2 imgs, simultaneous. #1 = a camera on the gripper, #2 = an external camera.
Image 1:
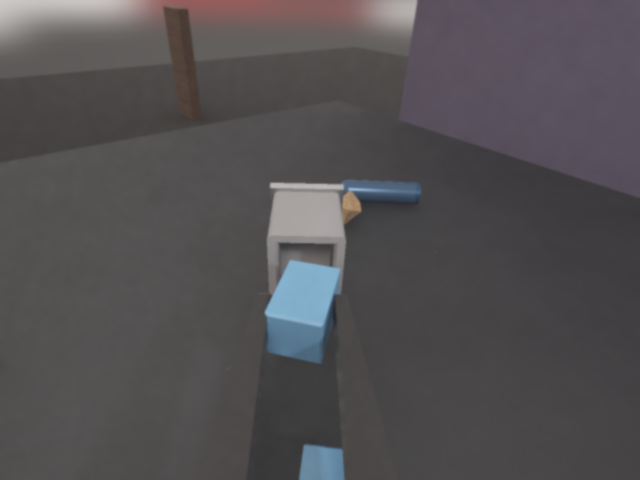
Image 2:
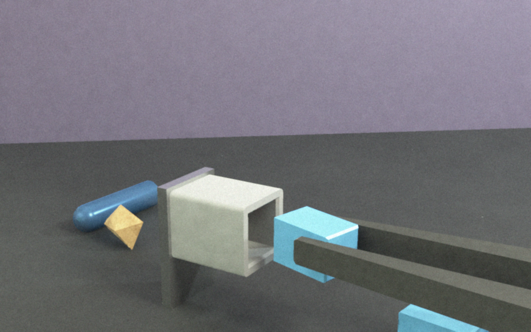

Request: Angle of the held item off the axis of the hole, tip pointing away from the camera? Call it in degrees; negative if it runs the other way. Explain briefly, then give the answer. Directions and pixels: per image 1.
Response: Tip at [314, 282]
30 mm back along its center line: [295, 333]
If it were straight, that would be at [315, 335]
The difference has a component of 0.4 px further from the camera
At about 1.89 px/mm, that's 0.4 / 1.89 = 0.2 mm
Its rear end leans asin(0.2 / 30) = 0° that way
Final answer: 0

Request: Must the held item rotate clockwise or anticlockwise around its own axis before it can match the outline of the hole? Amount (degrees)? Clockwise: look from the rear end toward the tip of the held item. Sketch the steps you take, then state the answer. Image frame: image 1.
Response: Across its tip, its midline runs from [292, 278] to [336, 286]
Matched to the hole, that would run from [292, 278] to [336, 286]
So it's rolled about 0°
Final answer: 0°

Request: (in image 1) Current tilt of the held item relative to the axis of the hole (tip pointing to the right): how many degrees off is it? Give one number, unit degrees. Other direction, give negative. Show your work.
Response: Tip at [314, 282]
30 mm back along its center line: [295, 333]
If it were straight, that would be at [315, 335]
The difference has a component of 20.0 px to the left
At about 2.71 px/mm, that's 20.0 / 2.71 = 7.4 mm
Its rear end leans asin(7.4 / 30) = 14° that way, so its tip points to the right
Final answer: 14
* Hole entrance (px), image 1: [305, 267]
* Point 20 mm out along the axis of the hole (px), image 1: [305, 297]
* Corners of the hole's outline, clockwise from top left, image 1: [278, 244], [334, 246], [331, 289], [279, 288]
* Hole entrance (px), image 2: [264, 232]
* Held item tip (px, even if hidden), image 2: [288, 232]
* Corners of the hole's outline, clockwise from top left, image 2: [249, 215], [277, 199], [277, 247], [249, 265]
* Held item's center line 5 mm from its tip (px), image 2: [296, 235]
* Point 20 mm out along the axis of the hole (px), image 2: [300, 240]
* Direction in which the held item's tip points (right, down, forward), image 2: [-0.69, -0.23, 0.69]
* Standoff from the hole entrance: 11.3 mm
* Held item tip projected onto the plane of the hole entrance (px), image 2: [268, 228]
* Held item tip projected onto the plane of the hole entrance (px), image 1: [314, 266]
